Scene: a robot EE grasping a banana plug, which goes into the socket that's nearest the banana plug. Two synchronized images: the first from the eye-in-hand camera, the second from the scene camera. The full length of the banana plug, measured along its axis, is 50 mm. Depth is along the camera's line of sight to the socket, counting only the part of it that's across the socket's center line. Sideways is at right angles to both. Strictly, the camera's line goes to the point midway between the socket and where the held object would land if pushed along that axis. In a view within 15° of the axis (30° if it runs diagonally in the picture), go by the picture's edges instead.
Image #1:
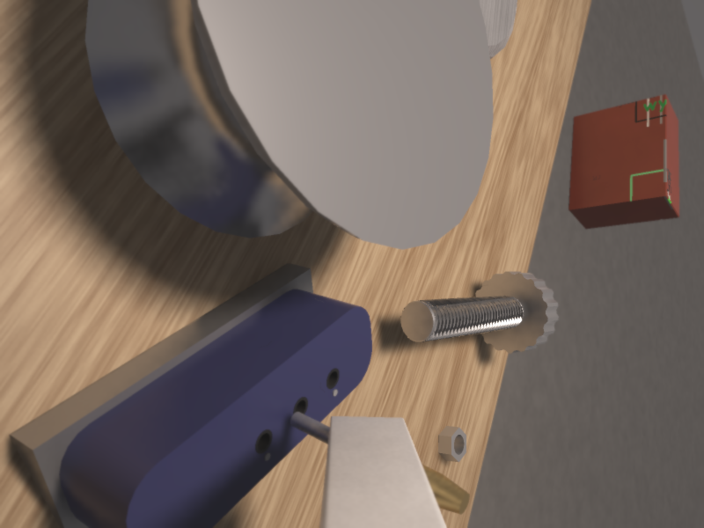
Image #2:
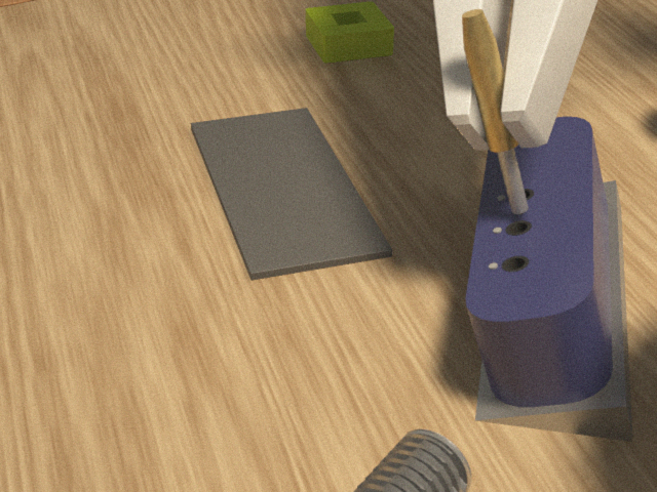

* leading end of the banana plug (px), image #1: (293, 418)
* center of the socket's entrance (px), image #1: (300, 407)
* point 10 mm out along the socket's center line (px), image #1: (330, 420)
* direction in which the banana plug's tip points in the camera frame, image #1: [-0.79, -0.22, 0.58]
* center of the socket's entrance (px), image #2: (518, 228)
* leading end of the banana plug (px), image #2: (520, 211)
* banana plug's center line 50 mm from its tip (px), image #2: (472, 14)
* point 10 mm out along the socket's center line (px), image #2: (509, 192)
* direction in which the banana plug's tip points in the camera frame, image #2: [0.29, 0.85, 0.44]
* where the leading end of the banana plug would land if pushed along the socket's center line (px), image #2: (521, 217)
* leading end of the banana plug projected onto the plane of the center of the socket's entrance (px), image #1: (289, 416)

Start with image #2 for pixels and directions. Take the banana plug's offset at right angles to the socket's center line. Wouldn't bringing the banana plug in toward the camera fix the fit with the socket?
Yes

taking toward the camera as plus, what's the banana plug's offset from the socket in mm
-4 mm

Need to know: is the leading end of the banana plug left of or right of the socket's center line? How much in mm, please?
right, 1 mm

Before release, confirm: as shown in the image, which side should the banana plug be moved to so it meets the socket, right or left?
Left

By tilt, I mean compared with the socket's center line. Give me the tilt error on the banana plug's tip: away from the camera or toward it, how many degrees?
Toward the camera, 3°

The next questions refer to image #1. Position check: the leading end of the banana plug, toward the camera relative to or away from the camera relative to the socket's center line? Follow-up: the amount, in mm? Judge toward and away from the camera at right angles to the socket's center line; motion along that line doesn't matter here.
toward, 3 mm

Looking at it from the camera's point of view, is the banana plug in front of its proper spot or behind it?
front
